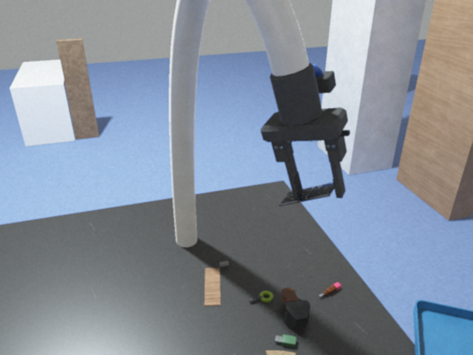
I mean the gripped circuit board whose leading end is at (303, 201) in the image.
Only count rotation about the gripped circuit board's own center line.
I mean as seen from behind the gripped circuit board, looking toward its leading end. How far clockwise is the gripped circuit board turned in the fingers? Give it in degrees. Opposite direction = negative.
17
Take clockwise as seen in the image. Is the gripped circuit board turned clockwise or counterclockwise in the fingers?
counterclockwise
